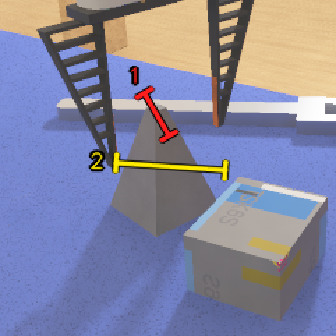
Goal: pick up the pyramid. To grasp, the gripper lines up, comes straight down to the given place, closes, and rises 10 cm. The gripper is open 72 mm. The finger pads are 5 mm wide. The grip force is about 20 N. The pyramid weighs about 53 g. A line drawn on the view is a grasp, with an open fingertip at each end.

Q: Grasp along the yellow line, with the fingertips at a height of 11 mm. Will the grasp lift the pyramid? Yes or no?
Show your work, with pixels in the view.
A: Open fingertips: (116, 162) and (225, 170)
Way in: clear.
The fingers overlap it by 6 mm from their tips.
They only catch its edge, so the first finger pushes it aside.
Answer: No
